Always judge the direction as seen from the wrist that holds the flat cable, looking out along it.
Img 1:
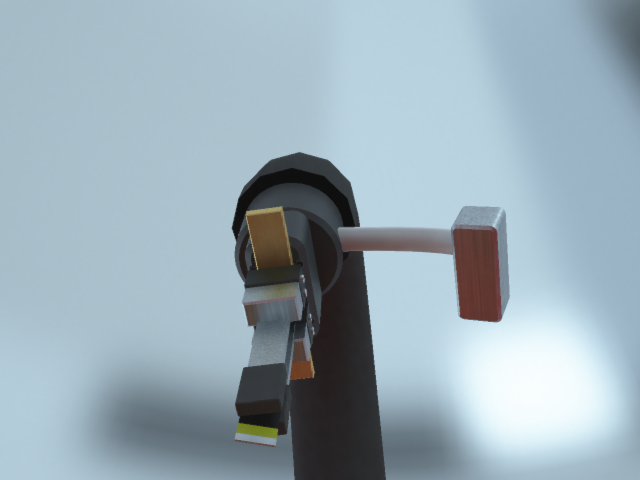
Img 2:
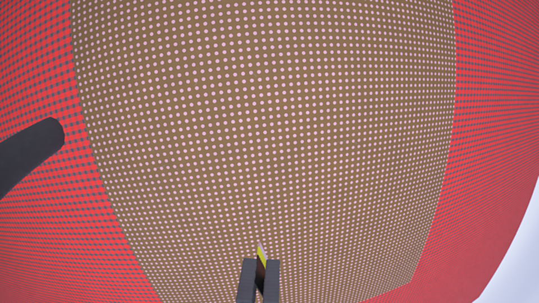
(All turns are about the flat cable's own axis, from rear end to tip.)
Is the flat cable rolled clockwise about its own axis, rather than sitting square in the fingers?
no
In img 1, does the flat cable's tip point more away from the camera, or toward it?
toward
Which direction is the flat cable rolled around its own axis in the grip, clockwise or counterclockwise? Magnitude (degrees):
counterclockwise, 17.8°
